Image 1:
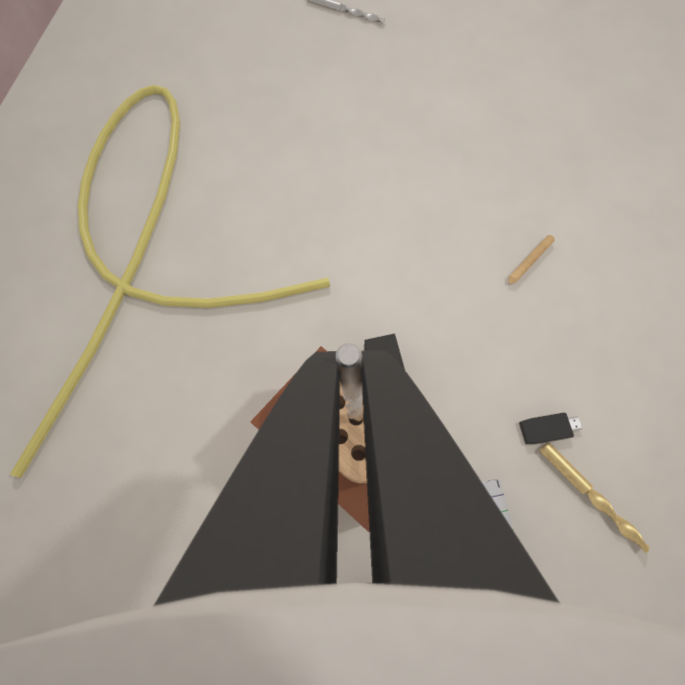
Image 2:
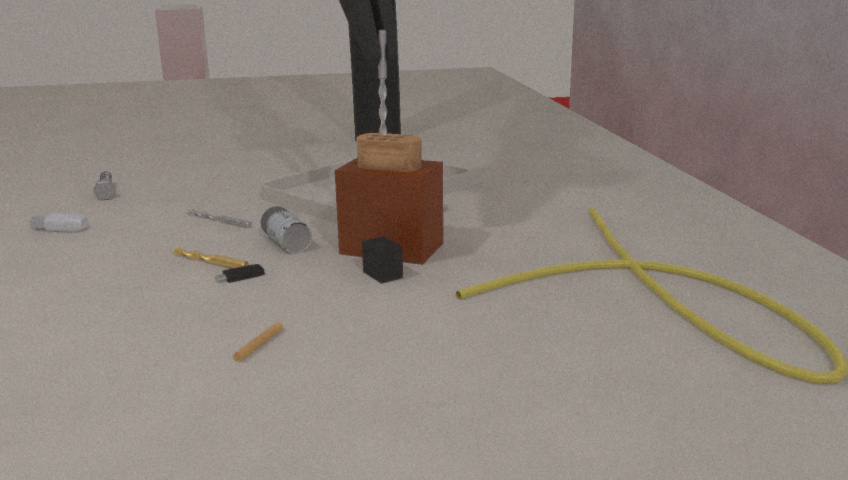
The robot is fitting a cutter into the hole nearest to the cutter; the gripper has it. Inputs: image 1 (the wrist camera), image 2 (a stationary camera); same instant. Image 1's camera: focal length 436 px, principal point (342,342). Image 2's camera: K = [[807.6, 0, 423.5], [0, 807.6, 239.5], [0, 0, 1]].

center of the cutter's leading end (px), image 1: (354,415)
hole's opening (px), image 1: (356,417)
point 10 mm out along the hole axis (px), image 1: (356,413)
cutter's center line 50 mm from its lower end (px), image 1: (351,383)
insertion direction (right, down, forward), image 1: [0.02, 0.34, 0.94]
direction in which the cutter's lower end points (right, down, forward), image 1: [0.05, 0.34, 0.94]
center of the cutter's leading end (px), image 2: (383,134)
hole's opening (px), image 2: (382,139)
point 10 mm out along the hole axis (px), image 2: (382,126)
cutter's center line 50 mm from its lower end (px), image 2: (382,67)
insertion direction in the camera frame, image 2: [0.01, 0.94, 0.34]
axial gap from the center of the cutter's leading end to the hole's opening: 3.8 mm
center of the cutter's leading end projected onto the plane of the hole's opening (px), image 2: (383,139)
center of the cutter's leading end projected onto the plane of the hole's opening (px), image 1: (354,417)
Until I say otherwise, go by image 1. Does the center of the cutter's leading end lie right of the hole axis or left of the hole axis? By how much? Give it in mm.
left, 0.5 mm
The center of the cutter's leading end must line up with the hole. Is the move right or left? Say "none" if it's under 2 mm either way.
none
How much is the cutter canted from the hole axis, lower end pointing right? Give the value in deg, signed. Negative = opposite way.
1
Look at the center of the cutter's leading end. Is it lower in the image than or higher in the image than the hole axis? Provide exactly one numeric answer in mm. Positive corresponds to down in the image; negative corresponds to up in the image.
-0.2
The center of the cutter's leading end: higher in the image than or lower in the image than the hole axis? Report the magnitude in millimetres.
higher, 0.2 mm
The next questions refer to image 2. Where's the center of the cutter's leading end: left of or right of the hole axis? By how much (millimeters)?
right, 0.6 mm
